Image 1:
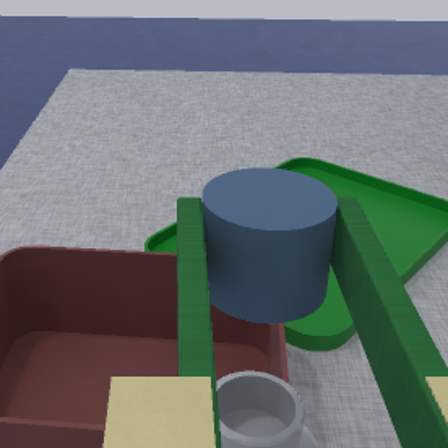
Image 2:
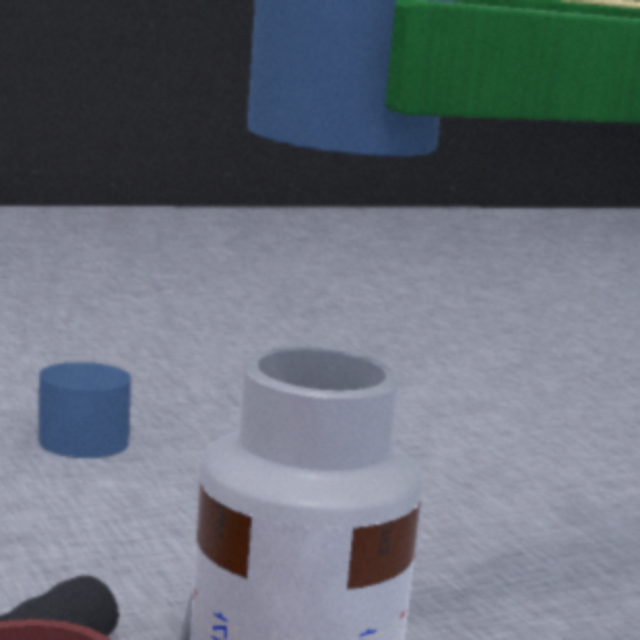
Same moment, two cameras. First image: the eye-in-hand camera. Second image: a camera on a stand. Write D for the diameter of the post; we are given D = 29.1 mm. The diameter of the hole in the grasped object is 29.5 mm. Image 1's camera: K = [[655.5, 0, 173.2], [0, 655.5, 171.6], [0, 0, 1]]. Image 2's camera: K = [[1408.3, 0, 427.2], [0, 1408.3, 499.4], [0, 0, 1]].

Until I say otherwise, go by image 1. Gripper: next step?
It's lined up and straight, so slide it straight on.
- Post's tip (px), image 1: (254, 404)
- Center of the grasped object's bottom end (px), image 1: (262, 284)
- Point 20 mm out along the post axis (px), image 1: (258, 350)
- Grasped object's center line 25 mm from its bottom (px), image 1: (268, 200)
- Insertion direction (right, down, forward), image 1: [0.00, 0.90, 0.43]
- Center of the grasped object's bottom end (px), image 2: (342, 137)
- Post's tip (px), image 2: (322, 369)
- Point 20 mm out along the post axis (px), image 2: (331, 263)
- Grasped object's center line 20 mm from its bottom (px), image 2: (353, 17)
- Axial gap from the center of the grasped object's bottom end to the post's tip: 42 mm
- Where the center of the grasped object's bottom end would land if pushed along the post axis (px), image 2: (321, 369)
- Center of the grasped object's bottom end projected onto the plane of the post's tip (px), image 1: (254, 404)
